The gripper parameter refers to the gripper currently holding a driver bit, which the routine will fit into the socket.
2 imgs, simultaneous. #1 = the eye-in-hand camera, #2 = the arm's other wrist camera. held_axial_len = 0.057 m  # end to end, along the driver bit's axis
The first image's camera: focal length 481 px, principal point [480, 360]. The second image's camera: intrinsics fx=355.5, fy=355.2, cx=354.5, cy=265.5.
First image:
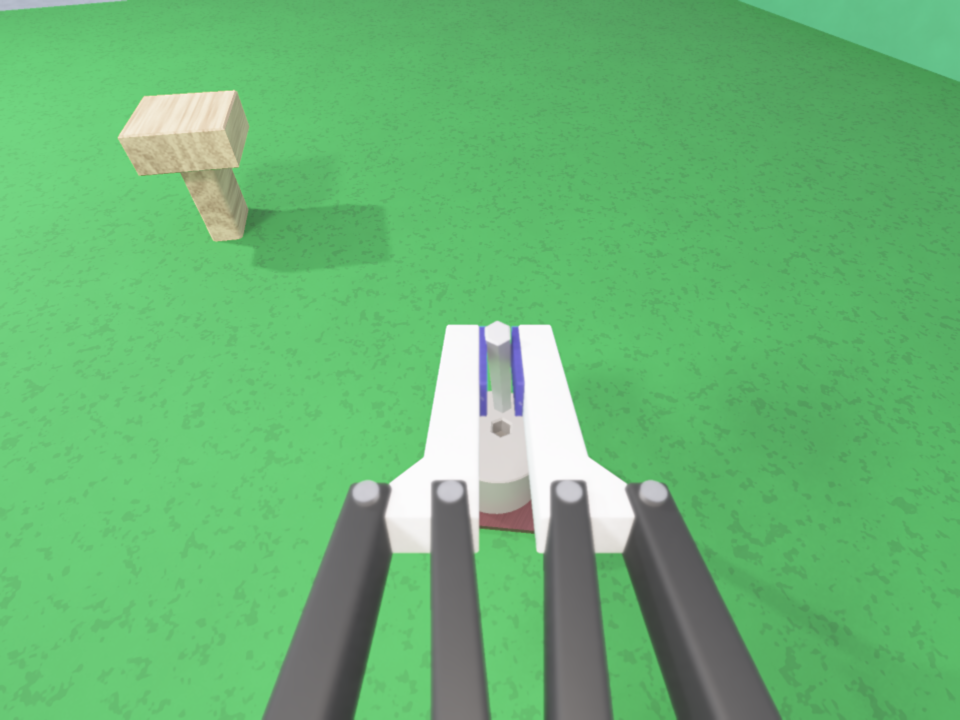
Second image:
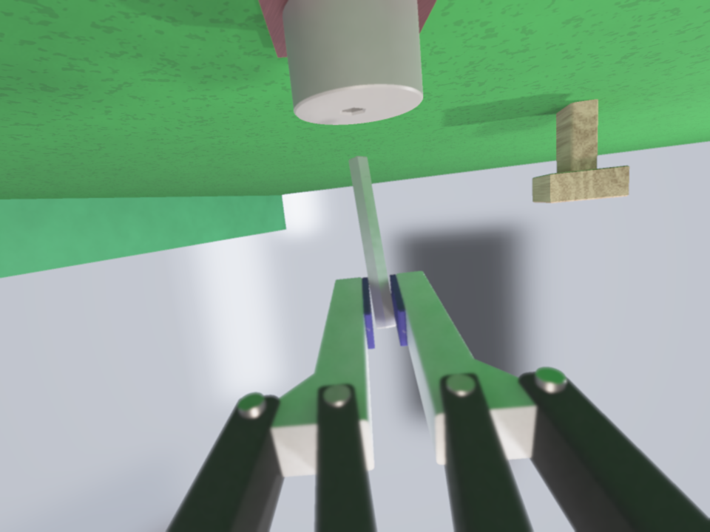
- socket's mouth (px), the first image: [501, 427]
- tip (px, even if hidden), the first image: [502, 404]
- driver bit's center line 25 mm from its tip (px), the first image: [500, 378]
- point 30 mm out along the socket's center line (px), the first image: [505, 379]
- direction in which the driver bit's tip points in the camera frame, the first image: [0.06, 0.41, 0.91]
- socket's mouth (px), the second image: [352, 111]
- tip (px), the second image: [357, 159]
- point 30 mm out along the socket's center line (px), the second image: [361, 202]
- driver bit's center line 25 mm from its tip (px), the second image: [369, 230]
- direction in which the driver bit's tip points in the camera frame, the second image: [-0.16, -0.98, 0.12]
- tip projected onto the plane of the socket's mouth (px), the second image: [353, 111]
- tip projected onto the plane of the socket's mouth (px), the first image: [500, 427]
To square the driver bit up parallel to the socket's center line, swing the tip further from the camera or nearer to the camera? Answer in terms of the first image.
nearer
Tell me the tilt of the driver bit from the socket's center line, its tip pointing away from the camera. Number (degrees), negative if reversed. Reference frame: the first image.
17
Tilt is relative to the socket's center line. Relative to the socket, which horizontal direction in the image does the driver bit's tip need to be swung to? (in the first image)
Left
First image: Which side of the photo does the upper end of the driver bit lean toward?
The left.
